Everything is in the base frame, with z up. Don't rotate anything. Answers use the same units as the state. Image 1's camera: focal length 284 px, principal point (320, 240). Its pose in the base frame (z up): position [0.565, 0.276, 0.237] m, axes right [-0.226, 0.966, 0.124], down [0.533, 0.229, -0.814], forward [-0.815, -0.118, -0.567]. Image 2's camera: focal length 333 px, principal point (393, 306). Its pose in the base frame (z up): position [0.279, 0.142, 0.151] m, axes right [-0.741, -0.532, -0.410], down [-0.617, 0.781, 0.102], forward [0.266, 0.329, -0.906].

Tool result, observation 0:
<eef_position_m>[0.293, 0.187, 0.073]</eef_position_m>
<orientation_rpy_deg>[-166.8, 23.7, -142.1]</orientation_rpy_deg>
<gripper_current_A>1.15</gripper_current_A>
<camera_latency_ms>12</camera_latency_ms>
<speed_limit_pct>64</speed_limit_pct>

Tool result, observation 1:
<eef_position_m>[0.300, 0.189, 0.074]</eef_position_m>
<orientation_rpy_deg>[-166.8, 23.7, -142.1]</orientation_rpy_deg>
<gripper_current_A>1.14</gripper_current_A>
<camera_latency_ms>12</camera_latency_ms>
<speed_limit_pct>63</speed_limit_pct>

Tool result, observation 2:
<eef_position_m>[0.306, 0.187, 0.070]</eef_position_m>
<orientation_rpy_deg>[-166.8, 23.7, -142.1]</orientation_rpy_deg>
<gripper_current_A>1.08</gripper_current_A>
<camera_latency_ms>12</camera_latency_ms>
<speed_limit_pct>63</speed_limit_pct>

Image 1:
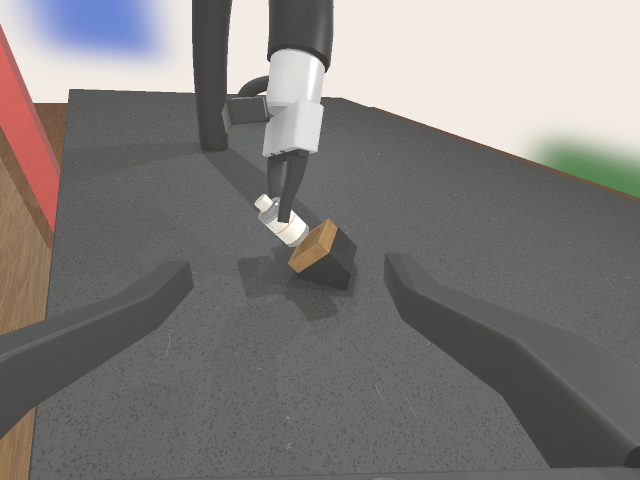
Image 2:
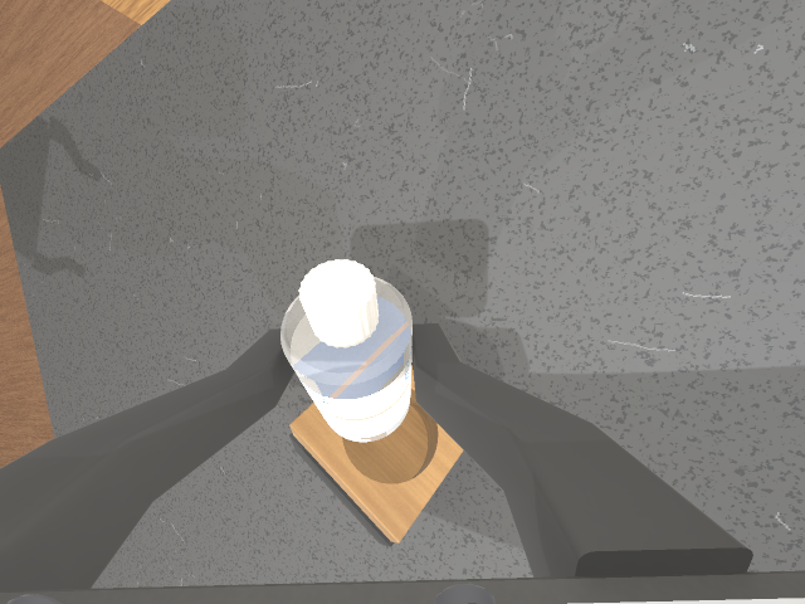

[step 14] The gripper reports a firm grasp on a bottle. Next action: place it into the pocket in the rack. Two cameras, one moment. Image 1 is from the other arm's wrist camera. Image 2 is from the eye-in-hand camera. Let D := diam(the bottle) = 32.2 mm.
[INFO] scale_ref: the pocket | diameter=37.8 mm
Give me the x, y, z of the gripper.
[0.306, 0.187, 0.070]

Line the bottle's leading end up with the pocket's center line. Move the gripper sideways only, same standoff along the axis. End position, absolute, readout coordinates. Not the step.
[0.293, 0.186, 0.069]

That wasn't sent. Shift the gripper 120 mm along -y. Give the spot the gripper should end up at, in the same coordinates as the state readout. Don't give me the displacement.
[0.306, 0.067, 0.070]

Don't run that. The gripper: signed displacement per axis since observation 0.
[0.013, 0.000, -0.003]
